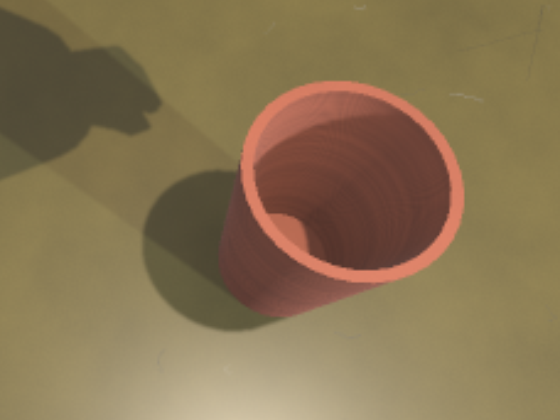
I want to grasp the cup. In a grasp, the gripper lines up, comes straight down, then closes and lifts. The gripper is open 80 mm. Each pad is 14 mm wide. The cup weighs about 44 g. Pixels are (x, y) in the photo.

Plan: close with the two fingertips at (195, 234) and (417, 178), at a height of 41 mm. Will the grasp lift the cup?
Yes.
